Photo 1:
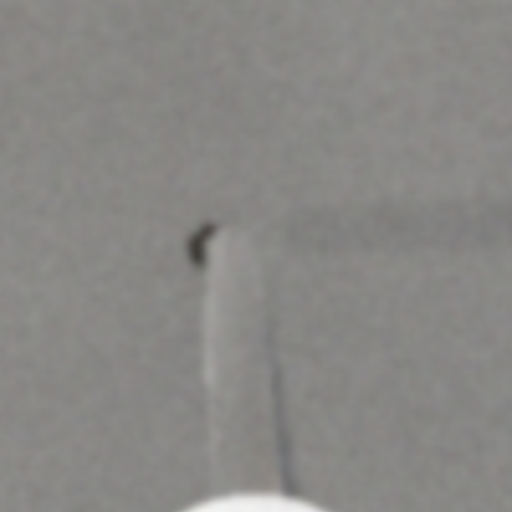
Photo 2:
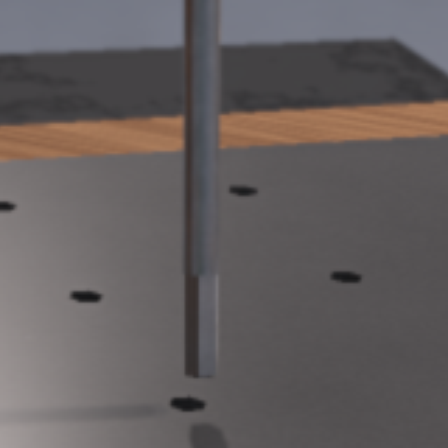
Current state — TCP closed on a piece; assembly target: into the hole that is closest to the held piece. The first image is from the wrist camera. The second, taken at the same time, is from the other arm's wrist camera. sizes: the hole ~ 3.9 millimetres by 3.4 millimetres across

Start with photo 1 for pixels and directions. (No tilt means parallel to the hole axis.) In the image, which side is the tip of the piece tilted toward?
Right

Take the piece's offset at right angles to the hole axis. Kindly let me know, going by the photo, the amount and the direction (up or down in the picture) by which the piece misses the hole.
Up, 1 mm

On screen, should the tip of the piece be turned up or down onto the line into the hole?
down

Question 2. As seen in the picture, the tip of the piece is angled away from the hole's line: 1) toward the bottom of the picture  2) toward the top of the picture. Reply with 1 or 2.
2

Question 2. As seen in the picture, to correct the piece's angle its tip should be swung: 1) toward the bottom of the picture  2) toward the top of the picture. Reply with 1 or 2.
1
